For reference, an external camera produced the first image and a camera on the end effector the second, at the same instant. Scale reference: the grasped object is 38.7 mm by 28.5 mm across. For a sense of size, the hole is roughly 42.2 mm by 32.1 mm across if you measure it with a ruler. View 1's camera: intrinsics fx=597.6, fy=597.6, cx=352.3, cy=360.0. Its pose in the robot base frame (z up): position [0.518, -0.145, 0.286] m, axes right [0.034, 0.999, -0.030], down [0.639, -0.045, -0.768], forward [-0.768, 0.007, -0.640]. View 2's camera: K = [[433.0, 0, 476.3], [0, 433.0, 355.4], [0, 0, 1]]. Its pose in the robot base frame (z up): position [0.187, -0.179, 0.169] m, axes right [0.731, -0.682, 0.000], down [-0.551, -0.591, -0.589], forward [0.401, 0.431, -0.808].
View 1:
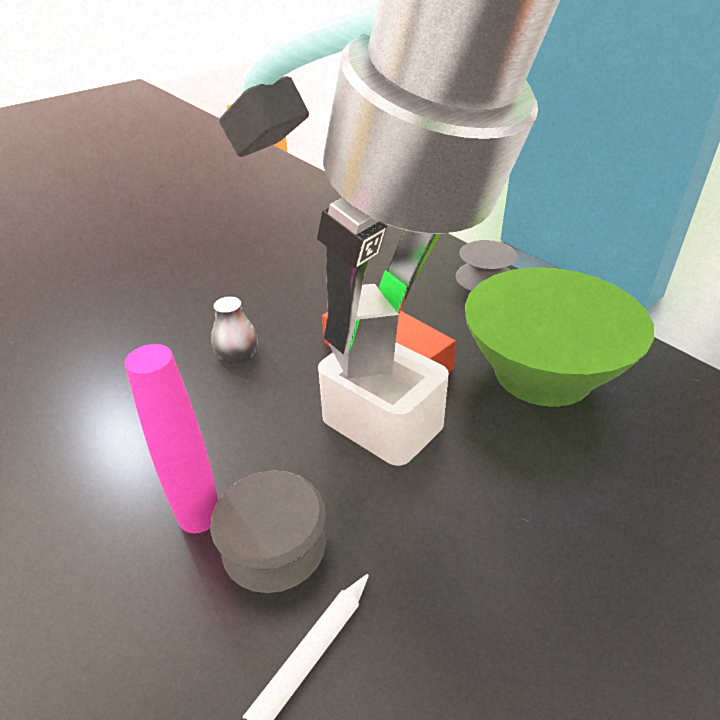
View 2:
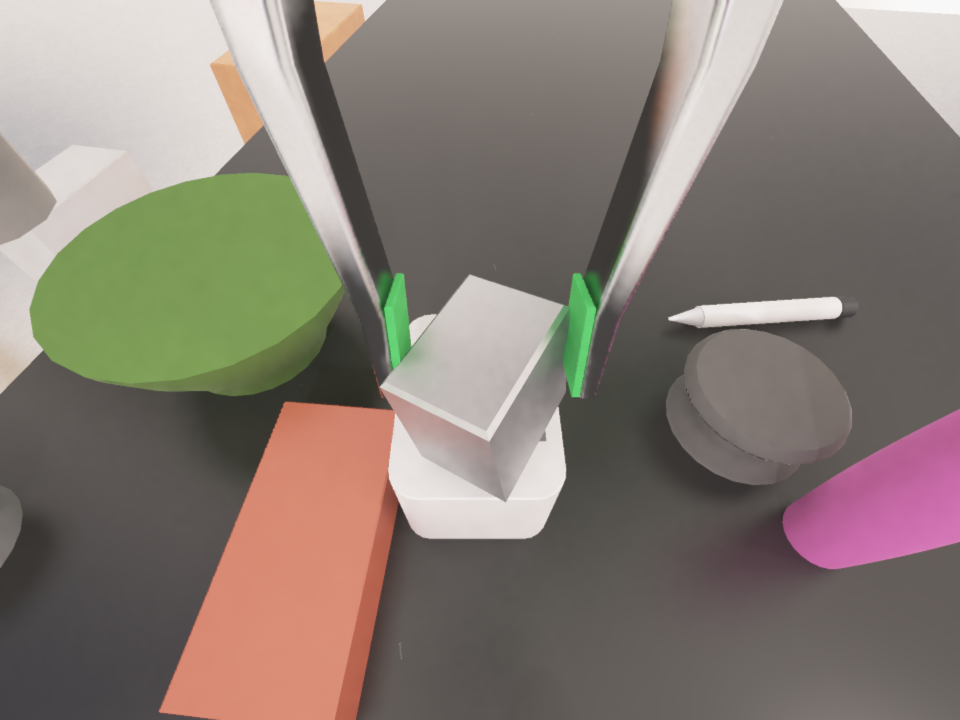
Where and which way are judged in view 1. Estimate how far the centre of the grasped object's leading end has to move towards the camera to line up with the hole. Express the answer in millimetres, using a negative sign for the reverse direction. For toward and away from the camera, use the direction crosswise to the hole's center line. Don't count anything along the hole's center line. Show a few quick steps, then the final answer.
View 1: lower end at (359, 359), hole at (381, 375)
View 2: lower end at (495, 425), hole at (493, 383)
Let g be the gap along the axis, d the offset away from view 1's camera, and s the offset to the right in view 1
s ≈ -13.5 mm
In view 1 it looks 10.1 mm out along the axis: 0.75 g + 0.66 d + 0.02 s = 10.1
In view 2 it looks -12.7 mm out along the axis: 0.54 g - 0.59 d + 0.6 s = -12.7
Solving: g = 3.9 mm, d = 11.3 mm
Answer: +11.3

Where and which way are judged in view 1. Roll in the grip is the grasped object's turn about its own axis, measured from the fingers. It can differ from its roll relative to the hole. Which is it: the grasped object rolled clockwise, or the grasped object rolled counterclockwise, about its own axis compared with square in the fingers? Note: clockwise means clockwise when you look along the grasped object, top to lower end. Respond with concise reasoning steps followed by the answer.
Across its lower end, its midline runs from (339, 362) to (379, 356)
Square in the fingers, that would run from (345, 367) to (372, 351)
So it's rolled about 31° clockwise
Answer: clockwise

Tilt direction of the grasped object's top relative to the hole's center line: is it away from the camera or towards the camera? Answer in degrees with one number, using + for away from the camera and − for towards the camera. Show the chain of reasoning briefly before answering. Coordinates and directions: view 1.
If it were straight, the grasped object would be seen about 50° from end-on
It's seen about 57° from end-on
Its top leans 57 - 50 = 7° away from the camera, so its lower end points towards the camera
Answer: +7

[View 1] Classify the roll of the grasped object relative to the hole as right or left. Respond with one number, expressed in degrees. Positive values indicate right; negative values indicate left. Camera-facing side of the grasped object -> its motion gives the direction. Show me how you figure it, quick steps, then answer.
Across its lower end, its midline runs from (339, 362) to (379, 356)
Matched to the hole, that would run from (345, 367) to (372, 351)
So it's rolled about 31° left
Answer: -31

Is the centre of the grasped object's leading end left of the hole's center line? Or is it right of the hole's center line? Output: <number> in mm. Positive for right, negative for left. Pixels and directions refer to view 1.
-13.5

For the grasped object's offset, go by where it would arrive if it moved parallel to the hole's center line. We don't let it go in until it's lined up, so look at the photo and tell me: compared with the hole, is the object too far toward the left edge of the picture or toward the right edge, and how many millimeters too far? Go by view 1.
Toward the left edge, 13.5 mm
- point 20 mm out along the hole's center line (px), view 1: (381, 350)
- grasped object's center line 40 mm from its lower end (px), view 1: (363, 302)
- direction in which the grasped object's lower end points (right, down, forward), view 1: [-0.06, 0.83, 0.55]
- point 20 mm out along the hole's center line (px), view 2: (495, 347)
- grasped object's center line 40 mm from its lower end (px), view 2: (478, 347)
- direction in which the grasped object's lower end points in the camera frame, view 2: [0.14, 0.58, 0.80]
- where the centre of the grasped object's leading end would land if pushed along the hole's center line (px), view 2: (495, 431)
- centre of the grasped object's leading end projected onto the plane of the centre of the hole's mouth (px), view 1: (359, 364)
